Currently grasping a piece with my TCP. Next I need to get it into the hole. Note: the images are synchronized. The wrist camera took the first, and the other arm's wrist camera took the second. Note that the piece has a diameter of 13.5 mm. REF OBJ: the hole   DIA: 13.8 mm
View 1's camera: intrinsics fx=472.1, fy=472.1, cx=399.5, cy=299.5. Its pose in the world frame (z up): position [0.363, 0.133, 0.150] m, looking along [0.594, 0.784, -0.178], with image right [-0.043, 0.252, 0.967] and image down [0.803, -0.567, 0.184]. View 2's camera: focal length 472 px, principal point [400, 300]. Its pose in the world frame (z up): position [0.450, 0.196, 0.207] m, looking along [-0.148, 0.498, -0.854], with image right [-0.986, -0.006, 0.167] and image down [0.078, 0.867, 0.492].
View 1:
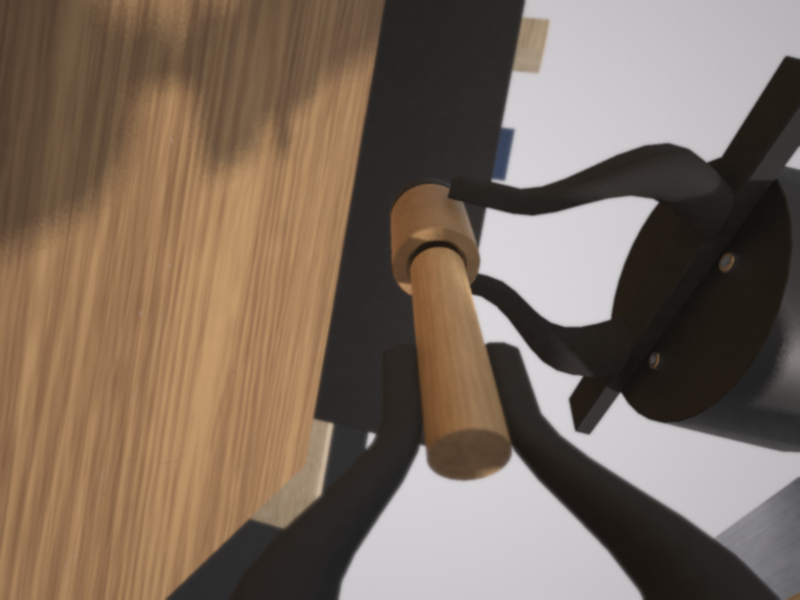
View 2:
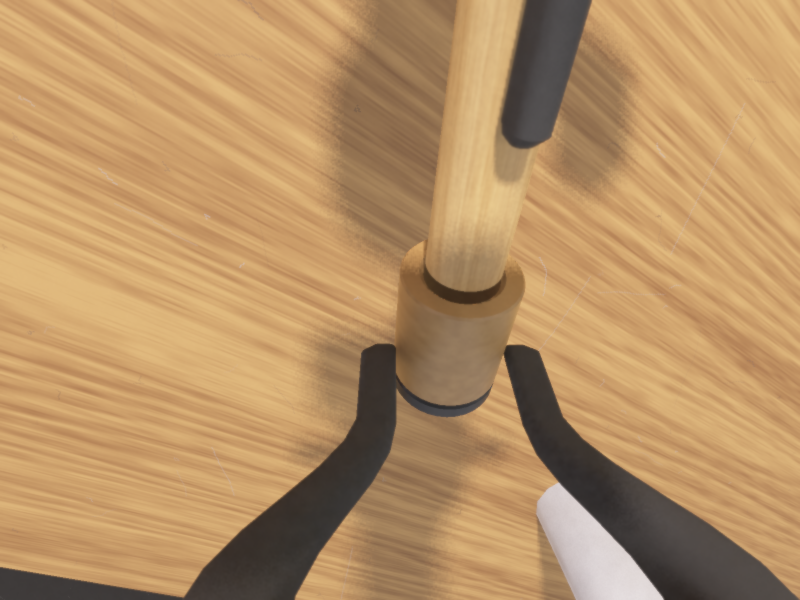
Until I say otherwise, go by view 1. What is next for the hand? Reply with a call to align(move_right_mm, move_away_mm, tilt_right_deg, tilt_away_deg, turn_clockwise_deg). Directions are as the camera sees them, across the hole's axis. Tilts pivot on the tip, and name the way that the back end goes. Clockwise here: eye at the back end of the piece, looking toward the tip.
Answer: align(0.0, 0.0, 0, 0, 0)
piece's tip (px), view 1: [437, 270]
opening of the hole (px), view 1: [436, 266]
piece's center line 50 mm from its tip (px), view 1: [466, 439]
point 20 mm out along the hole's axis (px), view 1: [445, 316]
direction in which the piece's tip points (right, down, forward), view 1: [-0.03, -0.60, 0.80]
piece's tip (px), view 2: [464, 264]
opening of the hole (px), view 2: [462, 272]
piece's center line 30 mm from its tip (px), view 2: [500, 86]
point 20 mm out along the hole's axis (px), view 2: [483, 171]
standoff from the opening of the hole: 2.1 mm
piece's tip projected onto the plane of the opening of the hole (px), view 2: [462, 272]
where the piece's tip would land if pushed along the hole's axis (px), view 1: [436, 266]
